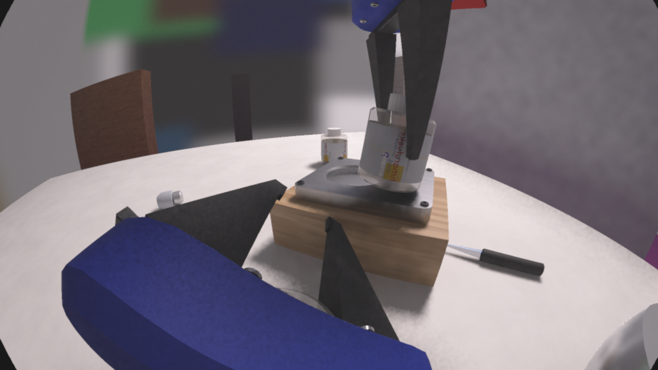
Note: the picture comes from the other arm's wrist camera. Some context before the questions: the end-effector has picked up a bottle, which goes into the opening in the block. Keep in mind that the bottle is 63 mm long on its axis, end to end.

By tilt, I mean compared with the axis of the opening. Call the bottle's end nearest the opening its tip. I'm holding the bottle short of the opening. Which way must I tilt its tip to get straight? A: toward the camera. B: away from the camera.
B
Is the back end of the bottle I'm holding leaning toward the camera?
No.
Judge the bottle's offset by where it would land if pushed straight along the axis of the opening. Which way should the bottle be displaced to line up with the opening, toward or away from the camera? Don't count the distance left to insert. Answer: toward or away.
away
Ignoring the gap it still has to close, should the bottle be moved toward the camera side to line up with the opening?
No
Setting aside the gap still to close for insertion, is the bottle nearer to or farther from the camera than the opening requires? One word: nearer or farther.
nearer
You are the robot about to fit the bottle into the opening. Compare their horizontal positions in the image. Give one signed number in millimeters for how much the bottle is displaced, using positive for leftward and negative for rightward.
-27.9 mm
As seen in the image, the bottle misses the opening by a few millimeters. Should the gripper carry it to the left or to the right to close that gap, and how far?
To the left, 27.9 mm
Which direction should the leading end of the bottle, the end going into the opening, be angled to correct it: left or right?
right
